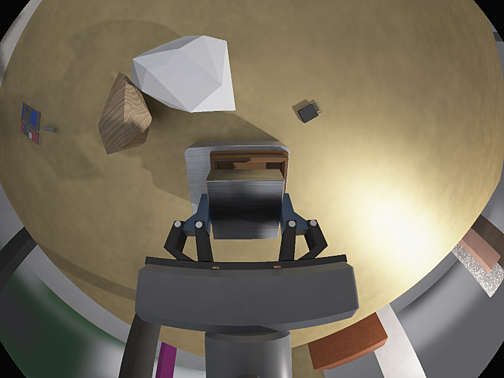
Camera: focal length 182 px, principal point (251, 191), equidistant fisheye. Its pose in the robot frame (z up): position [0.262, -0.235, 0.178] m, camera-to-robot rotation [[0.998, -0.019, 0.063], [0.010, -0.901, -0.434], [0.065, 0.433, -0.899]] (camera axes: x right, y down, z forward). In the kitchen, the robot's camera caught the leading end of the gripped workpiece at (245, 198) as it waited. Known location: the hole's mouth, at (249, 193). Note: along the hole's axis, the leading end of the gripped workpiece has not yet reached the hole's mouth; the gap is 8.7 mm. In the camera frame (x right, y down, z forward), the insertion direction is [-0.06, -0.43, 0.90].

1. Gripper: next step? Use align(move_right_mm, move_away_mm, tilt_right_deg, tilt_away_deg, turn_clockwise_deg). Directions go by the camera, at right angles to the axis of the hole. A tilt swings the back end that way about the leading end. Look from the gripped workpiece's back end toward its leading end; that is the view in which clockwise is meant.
align(4.3, -0.3, 1, -3, 0)
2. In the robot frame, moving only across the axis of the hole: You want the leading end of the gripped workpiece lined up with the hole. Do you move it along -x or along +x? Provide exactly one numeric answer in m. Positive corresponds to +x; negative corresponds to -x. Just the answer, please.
0.0043
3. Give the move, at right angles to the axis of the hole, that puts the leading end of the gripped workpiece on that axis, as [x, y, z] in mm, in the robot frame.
[4.3, 0.7, 0.0]
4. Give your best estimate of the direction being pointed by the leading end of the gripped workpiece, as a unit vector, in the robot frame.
[0.02, 0.05, -1.00]
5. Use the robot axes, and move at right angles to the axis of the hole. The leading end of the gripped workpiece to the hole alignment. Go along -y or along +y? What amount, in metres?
+y, 0.0007 m
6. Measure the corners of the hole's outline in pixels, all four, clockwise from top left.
(216, 163), (282, 163), (278, 217), (221, 219)
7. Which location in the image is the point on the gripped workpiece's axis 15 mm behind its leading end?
(245, 209)
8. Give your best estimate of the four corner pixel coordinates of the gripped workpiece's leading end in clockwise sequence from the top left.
(211, 170), (278, 169), (273, 222), (216, 223)
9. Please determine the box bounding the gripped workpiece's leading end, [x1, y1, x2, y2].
[211, 169, 278, 223]
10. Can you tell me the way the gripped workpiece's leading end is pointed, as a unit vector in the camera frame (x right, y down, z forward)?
[-0.05, -0.48, 0.88]
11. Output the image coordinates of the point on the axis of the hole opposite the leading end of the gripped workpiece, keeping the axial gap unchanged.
(250, 197)
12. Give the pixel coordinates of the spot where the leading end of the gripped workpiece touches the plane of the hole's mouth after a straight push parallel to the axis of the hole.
(244, 193)
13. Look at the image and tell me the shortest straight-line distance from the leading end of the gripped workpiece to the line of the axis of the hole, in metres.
0.0043 m
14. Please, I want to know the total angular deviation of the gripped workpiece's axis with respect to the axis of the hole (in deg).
3°
